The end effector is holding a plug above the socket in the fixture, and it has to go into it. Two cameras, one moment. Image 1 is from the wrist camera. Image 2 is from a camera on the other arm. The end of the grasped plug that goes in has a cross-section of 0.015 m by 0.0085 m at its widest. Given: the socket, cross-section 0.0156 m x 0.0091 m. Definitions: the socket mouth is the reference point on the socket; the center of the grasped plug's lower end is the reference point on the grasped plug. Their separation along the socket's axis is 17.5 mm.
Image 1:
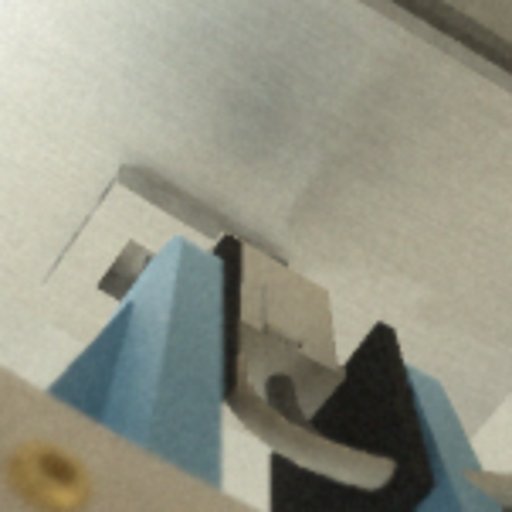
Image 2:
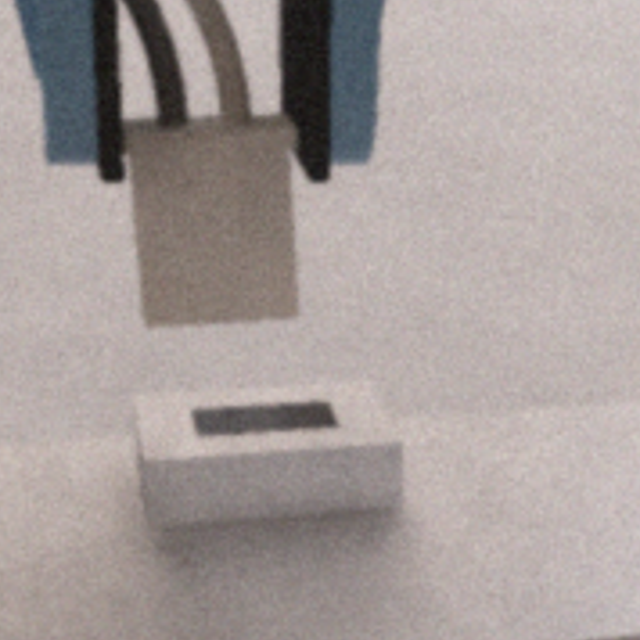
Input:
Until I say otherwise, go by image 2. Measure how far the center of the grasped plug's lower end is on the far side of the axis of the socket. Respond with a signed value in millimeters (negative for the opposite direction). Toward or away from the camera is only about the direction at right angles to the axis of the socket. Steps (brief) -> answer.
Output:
Image 2: leading end at (219, 313), socket at (264, 418)
Image 1: leading end at (255, 286), socket at (161, 292)
Let g be the gap along the axis, d the offset away from image 2's camera, and s the offset to the right in image 2
s ≈ -4.2 mm
In image 2 it looks 11.0 mm out along the axis: 0.94 g + 0.35 d = 11.0
In image 1 it looks -2.7 mm out along the axis: 0.44 g + 0.8 d - 0.42 s = -2.7
Solving: g = 17.3 mm, d = -15.1 mm
So: -15.1
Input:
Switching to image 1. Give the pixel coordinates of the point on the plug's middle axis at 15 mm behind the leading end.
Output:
(254, 349)
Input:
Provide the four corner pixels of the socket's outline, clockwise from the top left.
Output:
(130, 238), (227, 295), (191, 343), (95, 287)
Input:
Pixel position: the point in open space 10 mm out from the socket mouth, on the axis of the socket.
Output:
(154, 324)
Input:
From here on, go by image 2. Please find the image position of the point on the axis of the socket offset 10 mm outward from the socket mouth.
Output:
(261, 335)
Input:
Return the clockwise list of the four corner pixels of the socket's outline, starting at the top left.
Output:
(189, 409), (328, 400), (340, 427), (197, 437)
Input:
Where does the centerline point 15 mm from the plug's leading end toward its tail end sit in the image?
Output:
(209, 169)
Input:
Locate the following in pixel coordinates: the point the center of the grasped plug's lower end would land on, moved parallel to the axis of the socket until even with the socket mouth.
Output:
(226, 469)
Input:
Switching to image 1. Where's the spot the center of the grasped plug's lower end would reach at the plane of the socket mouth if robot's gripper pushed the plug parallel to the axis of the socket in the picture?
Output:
(256, 231)
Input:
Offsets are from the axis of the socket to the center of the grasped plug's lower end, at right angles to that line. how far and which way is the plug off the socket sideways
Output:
11.8 mm right
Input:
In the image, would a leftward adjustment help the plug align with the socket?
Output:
Yes
